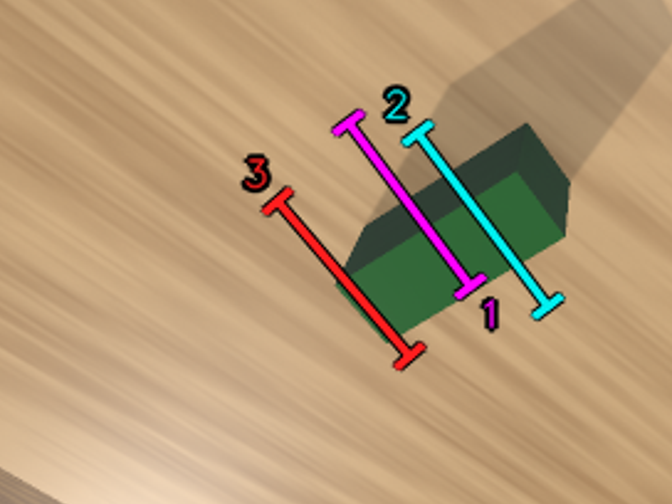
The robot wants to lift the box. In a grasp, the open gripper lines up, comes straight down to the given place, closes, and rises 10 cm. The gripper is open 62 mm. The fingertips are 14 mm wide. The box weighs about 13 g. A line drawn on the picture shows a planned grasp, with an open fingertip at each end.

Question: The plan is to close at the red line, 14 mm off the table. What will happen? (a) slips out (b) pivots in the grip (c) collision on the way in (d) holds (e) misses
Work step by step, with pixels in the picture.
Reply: Open fingertips: (277, 201) and (409, 356)
Way in: clear.
Between the pads: nothing. They close 2 mm to the side of it.
Answer: e
